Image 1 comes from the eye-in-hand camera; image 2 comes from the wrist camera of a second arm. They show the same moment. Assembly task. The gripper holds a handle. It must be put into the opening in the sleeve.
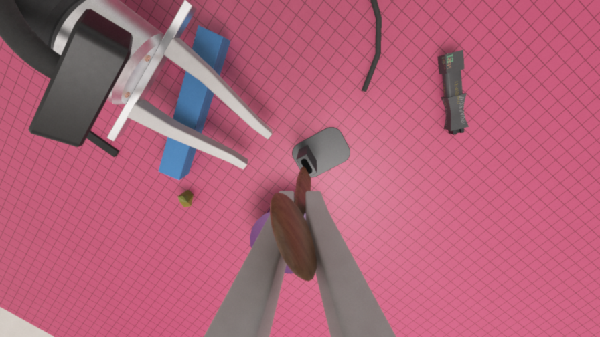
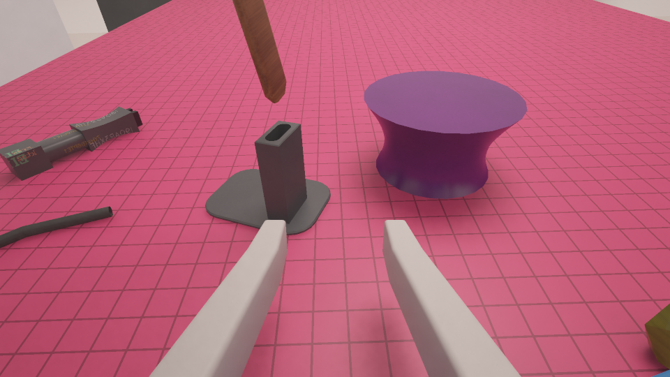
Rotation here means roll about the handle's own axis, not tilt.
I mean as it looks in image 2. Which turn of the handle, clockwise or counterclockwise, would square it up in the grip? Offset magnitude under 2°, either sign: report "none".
Clockwise
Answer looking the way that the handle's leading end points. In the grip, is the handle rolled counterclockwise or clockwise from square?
Counterclockwise
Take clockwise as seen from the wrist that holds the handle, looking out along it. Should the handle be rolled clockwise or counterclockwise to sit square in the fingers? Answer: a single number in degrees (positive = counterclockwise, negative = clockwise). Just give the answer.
-30
